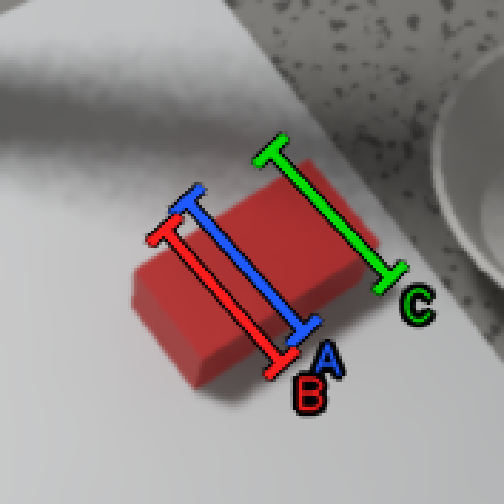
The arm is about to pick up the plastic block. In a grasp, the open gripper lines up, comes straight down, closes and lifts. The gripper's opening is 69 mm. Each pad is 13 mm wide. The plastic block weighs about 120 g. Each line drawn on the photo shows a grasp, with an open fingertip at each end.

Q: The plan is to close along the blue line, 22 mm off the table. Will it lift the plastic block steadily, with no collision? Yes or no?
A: Yes
